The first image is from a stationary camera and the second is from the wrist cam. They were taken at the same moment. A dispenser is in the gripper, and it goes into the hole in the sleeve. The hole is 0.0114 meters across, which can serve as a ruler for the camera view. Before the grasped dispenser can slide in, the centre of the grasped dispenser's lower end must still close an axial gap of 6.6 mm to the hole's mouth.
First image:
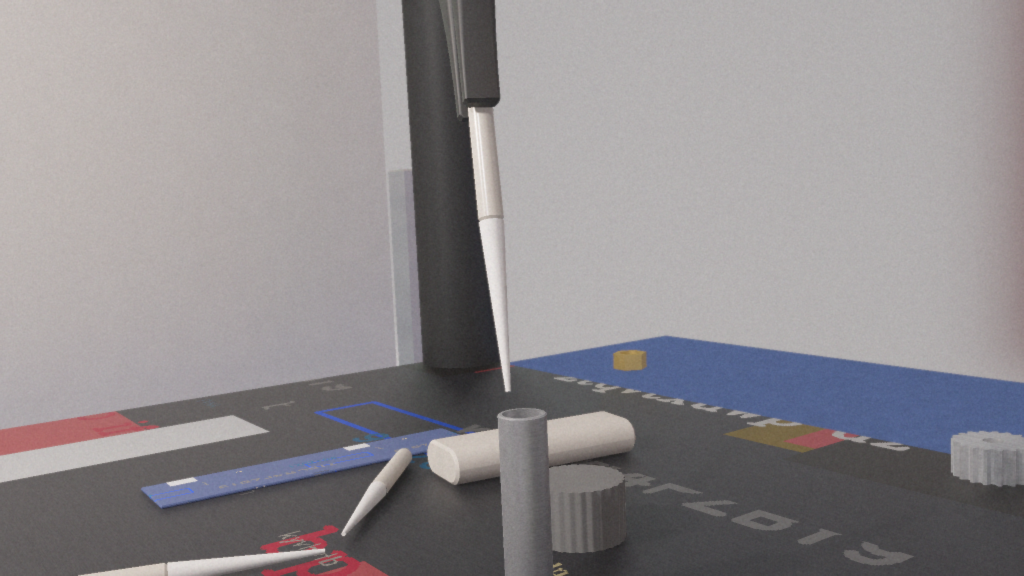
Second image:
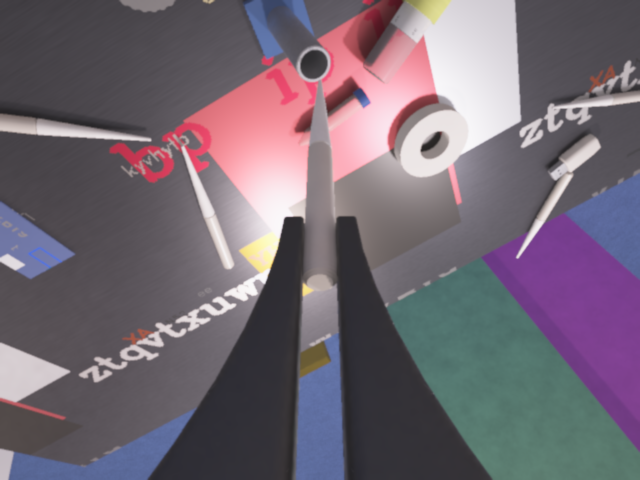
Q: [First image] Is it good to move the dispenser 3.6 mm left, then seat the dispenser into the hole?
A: No. That move goes the wrong way. Swing the dispenser's rear end 3° right and 17° to the near side, pivoting on its tip. Shift the dispenser 3.6 mm right. Then slide it straight in.
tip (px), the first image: x=508, y=391
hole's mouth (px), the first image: x=522, y=413
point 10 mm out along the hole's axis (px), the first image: x=520, y=378
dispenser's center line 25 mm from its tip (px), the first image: x=499, y=303
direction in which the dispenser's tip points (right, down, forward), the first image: [0.10, 0.98, -0.20]
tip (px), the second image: x=320, y=81
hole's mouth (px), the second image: x=314, y=64
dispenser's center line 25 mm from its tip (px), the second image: x=320, y=112
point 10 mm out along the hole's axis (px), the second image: x=321, y=75
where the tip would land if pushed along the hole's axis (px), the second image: x=314, y=74
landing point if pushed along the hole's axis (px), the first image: x=509, y=414

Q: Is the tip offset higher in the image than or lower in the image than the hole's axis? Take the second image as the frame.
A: lower

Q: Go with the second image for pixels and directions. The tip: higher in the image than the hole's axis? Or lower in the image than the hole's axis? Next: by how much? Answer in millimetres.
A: 3.7 mm lower

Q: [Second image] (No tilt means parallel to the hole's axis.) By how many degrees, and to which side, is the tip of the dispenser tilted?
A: 17° to the right

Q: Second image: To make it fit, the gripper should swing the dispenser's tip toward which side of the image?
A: Left
